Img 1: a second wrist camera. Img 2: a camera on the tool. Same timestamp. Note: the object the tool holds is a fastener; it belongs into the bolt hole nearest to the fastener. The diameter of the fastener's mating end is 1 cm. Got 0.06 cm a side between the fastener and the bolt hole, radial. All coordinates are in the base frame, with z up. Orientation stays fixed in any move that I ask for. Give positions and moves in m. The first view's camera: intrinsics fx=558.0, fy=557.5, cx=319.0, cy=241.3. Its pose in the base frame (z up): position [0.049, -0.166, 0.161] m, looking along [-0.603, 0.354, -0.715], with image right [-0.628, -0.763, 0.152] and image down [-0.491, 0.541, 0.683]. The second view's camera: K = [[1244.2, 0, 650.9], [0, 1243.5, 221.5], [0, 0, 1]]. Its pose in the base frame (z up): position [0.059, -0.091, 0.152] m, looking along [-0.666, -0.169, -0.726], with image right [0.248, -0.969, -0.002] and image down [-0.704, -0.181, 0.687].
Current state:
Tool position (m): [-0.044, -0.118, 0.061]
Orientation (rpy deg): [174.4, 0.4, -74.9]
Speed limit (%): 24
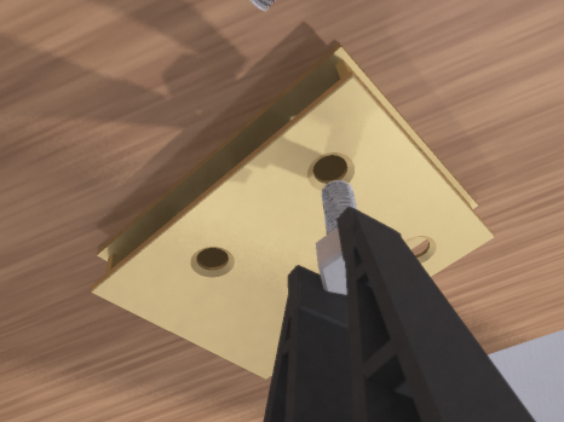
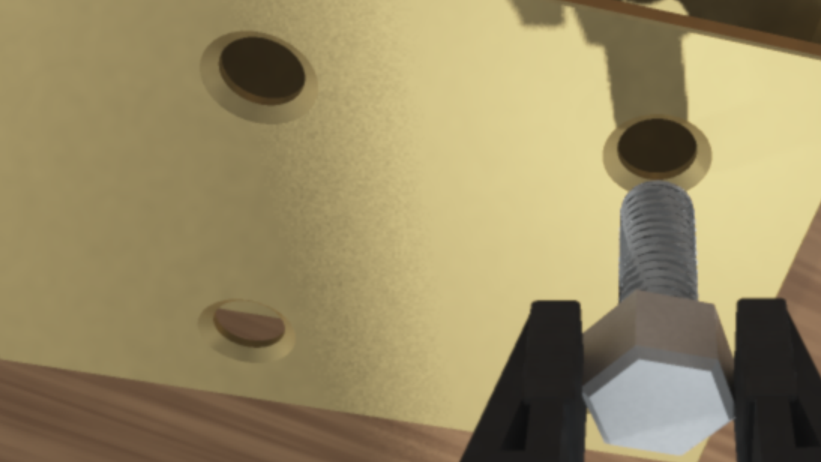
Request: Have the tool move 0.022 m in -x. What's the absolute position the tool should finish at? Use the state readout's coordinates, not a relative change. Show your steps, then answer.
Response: Now at [-0.044, -0.118, 0.061]
Move by [-0.022, 0.000, 0.000]
x: -0.044 - 0.022 = -0.066
y: -0.118 + 0.000 = -0.118
z: 0.061 + 0.000 = 0.061
Answer: [-0.066, -0.118, 0.061]

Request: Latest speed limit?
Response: 24%

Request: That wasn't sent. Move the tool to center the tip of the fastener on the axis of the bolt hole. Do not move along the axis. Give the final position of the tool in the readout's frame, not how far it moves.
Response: [-0.044, -0.118, 0.061]
